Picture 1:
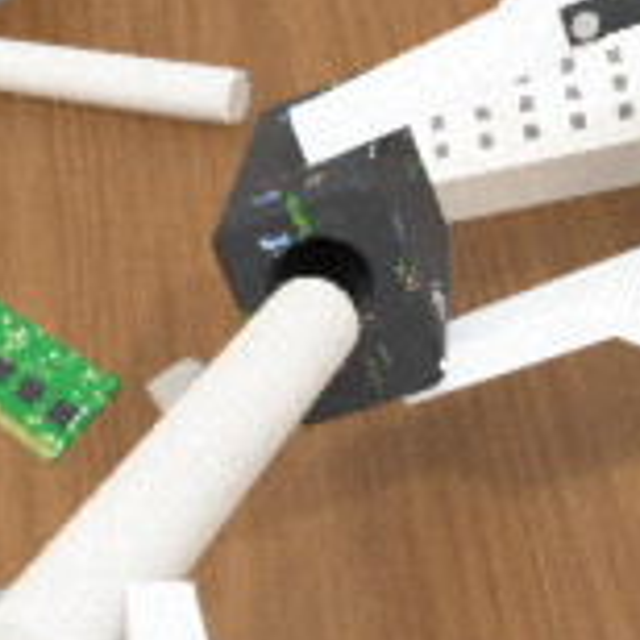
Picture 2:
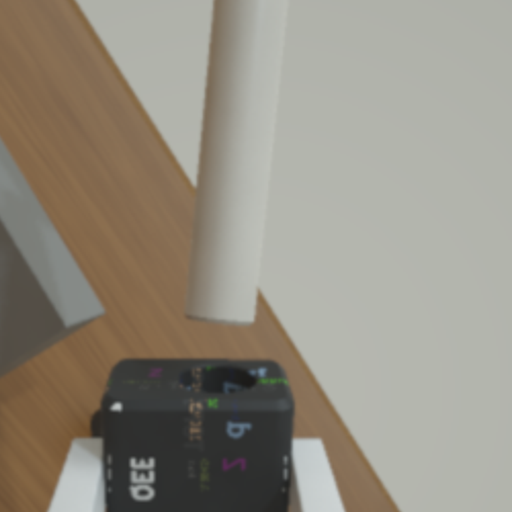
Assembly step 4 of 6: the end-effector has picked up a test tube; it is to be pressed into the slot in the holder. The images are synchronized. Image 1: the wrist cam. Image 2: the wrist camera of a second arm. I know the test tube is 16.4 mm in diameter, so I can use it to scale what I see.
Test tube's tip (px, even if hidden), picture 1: [314, 320]
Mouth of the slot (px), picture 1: [320, 288]
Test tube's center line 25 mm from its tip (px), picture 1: [263, 382]
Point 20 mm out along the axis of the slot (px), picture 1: [311, 335]
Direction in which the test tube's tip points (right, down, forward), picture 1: [0.42, -0.47, 0.77]
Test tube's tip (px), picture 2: [218, 322]
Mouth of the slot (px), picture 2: [217, 377]
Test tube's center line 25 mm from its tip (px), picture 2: [229, 213]
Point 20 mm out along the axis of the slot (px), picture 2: [219, 296]
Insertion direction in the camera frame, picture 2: [-0.03, 0.93, 0.36]
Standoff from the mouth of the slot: 14 mm
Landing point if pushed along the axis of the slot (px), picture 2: [217, 377]
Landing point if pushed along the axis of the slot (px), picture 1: [320, 288]
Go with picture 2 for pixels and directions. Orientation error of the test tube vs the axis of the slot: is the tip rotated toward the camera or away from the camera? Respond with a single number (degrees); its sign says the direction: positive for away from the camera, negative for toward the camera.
-13
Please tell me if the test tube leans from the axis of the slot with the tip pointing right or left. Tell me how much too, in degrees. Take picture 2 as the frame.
5° left
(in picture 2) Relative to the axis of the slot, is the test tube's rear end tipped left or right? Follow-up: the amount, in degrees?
5° right
